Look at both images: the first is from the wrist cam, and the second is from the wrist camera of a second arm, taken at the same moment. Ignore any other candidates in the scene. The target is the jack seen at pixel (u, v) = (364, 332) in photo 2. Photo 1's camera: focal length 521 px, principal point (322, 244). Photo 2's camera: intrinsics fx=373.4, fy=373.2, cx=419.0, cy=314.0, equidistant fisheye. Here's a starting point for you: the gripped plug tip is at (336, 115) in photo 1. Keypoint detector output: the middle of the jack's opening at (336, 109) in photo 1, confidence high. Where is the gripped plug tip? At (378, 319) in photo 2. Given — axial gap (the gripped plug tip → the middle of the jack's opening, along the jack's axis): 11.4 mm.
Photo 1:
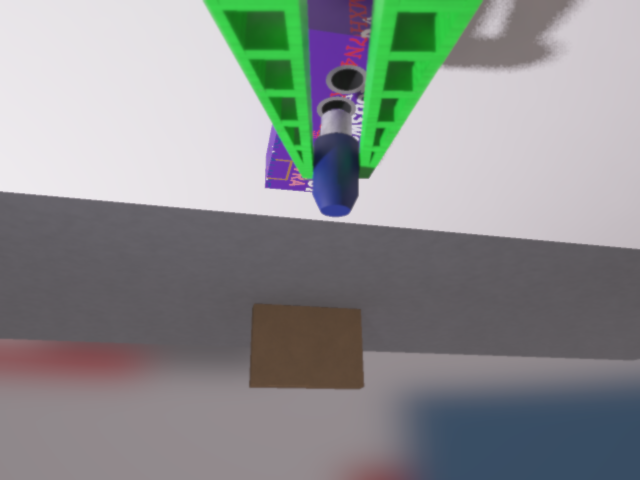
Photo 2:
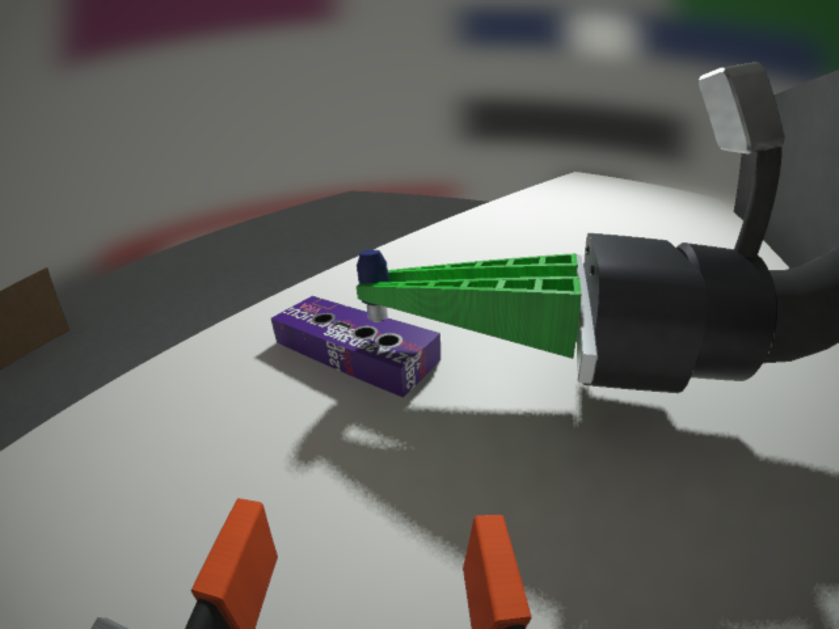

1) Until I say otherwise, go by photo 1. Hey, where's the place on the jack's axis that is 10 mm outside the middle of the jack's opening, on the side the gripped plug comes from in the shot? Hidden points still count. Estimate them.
(337, 128)
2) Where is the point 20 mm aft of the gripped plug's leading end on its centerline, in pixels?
(336, 157)
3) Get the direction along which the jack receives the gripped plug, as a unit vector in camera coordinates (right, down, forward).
[-0.01, -0.92, 0.39]
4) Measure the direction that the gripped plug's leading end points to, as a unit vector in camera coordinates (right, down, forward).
[0.02, -0.94, 0.34]
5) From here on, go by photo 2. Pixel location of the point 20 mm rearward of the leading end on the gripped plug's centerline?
(374, 289)
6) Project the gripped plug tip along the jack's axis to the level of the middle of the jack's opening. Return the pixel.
(380, 335)
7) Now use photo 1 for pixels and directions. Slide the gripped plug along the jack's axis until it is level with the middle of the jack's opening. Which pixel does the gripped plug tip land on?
(336, 93)
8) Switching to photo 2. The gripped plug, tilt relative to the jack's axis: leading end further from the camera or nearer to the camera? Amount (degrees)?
Nearer, 3.4°
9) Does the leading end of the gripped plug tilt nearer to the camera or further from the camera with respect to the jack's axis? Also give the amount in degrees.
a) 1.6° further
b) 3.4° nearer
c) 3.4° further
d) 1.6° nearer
b
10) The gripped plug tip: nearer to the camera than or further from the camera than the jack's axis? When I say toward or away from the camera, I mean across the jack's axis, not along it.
Nearer
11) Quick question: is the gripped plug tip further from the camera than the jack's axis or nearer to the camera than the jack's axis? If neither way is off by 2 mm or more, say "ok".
Nearer
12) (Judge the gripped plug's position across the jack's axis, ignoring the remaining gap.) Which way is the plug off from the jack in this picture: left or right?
right
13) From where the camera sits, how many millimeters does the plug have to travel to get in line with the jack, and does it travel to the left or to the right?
9.7 mm, to the left
